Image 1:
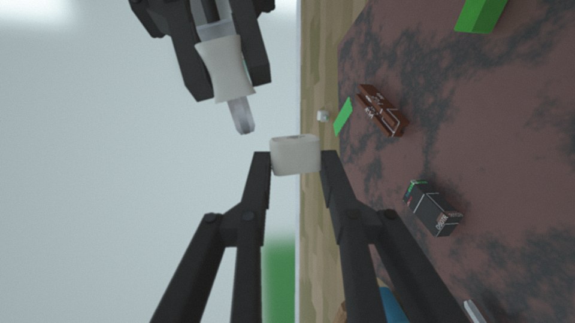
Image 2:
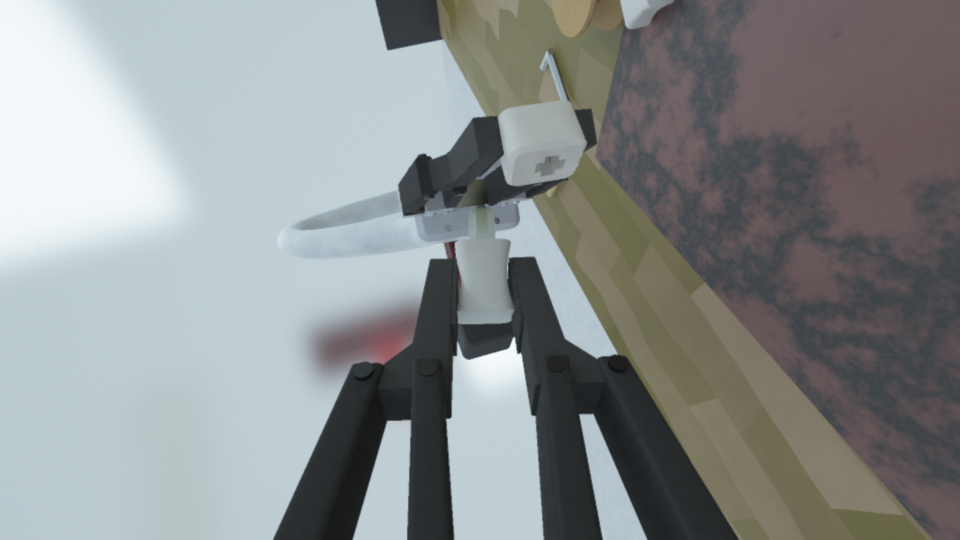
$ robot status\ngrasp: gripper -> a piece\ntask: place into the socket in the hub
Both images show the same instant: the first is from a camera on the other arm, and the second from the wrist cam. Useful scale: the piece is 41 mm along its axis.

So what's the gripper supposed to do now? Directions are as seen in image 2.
Swing the piece's rear end 10 degrees right, pivoting on its tip. Move the piece 28 mm right and 3 mm to the near side. Then push it straight in.
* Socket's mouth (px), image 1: (295, 137)
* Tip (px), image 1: (247, 132)
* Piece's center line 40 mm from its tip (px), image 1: (220, 47)
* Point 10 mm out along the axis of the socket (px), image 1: (294, 119)
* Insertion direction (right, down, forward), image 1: [0.09, 0.96, 0.25]
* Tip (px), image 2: (480, 209)
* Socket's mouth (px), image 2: (549, 166)
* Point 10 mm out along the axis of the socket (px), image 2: (557, 189)
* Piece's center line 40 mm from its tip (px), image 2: (484, 314)
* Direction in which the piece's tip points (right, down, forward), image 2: [-0.03, -0.94, 0.34]
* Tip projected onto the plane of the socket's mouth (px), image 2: (477, 195)
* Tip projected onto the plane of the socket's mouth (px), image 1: (249, 145)
